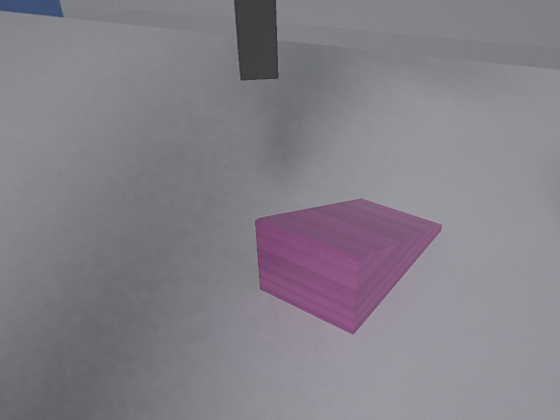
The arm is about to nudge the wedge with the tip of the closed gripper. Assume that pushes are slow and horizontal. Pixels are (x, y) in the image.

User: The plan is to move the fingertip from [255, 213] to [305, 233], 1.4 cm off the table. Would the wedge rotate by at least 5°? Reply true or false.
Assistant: true
